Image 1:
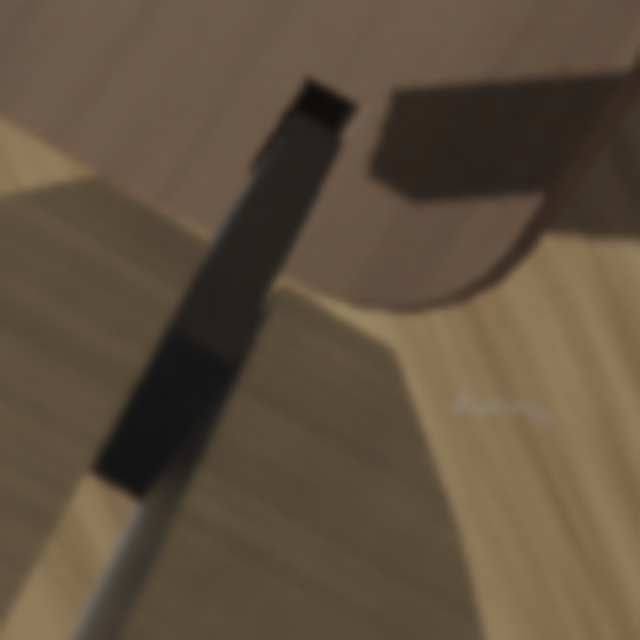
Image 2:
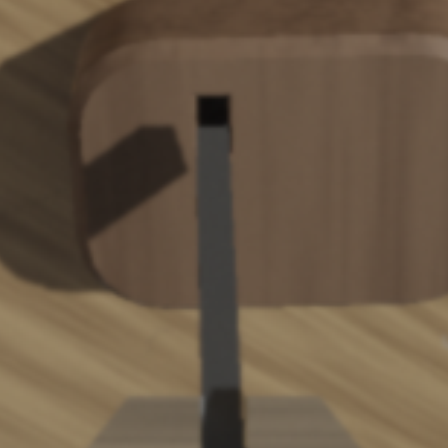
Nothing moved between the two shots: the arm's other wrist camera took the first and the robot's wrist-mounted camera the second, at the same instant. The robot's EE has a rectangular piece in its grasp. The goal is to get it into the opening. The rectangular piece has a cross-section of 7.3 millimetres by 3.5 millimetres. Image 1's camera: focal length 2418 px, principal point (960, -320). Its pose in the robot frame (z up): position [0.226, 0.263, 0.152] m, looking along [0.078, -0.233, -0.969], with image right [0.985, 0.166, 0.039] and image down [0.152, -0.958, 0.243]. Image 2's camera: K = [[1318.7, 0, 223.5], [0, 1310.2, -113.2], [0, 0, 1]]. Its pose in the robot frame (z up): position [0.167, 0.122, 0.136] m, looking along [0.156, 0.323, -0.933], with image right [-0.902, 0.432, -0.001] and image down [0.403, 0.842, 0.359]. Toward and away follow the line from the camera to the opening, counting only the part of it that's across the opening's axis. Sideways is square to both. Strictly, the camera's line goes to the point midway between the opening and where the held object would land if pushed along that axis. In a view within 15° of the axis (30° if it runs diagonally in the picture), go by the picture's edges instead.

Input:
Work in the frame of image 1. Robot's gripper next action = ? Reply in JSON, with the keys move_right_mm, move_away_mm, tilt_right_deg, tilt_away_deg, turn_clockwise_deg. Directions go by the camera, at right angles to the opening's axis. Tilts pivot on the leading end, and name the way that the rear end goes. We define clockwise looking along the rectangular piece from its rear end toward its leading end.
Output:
{"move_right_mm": 0.0, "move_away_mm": 0.0, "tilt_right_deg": 0, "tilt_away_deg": 13, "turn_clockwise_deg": -2}
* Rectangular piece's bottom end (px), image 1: (288, 174)
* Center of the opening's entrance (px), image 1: (306, 139)
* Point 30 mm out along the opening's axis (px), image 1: (178, 385)
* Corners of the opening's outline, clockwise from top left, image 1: (310, 78), (362, 108), (302, 200), (250, 170)
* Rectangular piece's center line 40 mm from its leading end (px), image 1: (170, 385)
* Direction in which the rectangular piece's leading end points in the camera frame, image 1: [-0.14, -0.04, 0.99]
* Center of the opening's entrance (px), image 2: (212, 125)
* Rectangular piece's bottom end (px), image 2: (212, 150)
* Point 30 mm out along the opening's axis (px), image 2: (209, 298)
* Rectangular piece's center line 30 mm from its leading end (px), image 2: (220, 392)
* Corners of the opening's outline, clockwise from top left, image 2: (194, 96), (228, 95), (230, 153), (196, 154)
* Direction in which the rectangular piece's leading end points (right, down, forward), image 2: [-0.03, -0.56, 0.83]
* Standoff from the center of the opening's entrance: 5 mm
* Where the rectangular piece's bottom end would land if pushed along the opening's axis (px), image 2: (212, 125)
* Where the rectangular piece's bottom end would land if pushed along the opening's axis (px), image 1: (306, 139)
